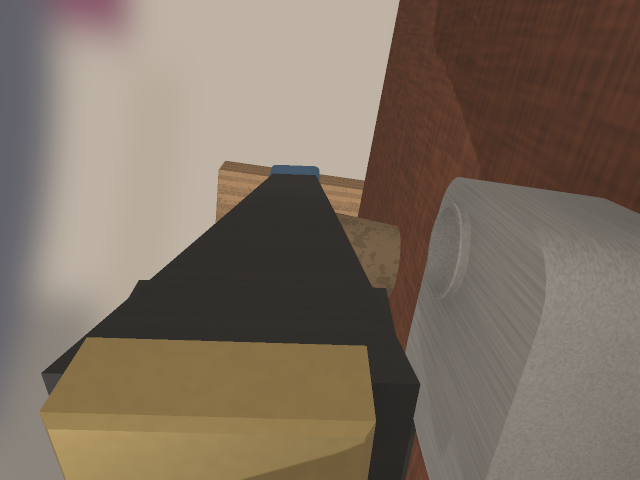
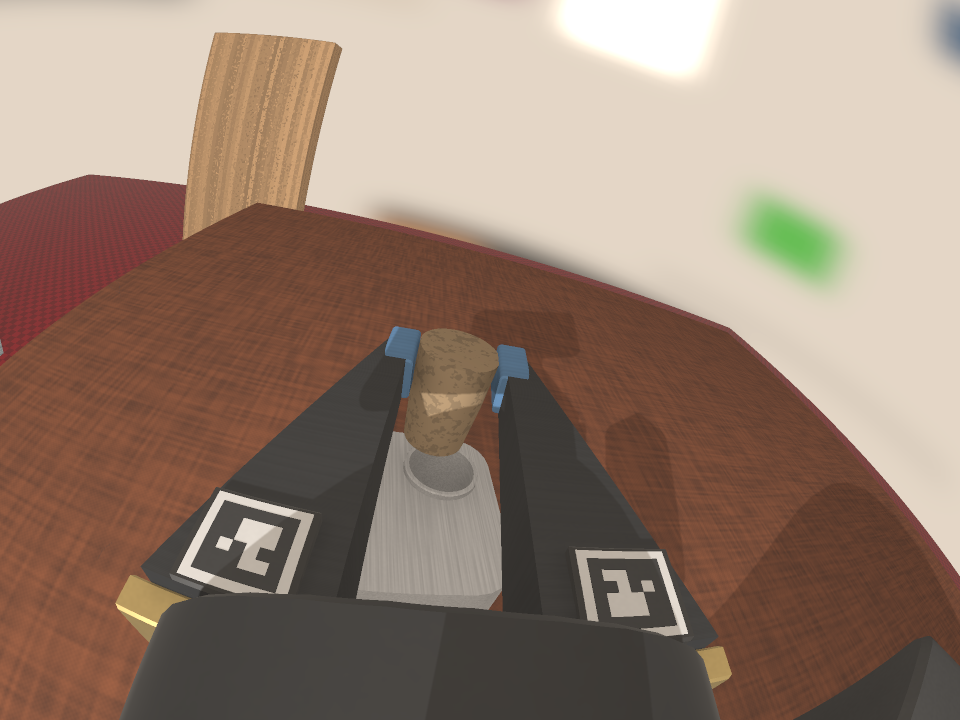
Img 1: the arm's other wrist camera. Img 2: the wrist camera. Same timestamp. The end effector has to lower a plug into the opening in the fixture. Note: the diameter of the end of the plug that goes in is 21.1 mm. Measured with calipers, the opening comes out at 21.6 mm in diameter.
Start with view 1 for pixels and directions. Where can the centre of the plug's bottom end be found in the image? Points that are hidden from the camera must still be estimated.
(390, 261)
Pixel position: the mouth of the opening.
(442, 250)
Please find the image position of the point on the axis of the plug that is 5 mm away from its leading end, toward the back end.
(371, 259)
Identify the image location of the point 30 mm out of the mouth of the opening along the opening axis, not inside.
(323, 234)
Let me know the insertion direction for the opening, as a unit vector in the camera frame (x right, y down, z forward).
[0.99, 0.13, 0.06]
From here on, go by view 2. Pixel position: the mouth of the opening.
(441, 467)
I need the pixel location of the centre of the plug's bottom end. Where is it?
(433, 435)
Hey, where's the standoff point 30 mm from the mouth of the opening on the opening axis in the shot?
(467, 393)
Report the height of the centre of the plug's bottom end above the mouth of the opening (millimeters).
11.7 mm
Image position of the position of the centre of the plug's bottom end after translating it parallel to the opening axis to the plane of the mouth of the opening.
(425, 462)
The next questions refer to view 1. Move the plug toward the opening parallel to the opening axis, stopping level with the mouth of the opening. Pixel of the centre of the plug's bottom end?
(435, 267)
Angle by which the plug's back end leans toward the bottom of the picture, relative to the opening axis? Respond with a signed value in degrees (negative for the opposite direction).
0
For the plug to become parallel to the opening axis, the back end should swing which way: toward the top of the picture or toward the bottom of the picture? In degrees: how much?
0°
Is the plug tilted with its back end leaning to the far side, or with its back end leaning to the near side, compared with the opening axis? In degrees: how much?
0°
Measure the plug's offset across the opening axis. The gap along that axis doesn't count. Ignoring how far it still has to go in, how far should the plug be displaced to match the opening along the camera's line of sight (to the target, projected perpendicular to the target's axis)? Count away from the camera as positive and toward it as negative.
-3.2 mm
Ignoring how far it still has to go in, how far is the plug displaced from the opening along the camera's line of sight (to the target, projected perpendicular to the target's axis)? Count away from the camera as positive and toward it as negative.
+3.2 mm
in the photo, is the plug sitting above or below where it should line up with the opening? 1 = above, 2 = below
2
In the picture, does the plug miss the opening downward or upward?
It misses downward in the picture.
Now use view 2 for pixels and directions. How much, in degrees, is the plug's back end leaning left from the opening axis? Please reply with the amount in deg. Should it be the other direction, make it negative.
0
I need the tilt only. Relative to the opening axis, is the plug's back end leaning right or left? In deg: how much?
0°
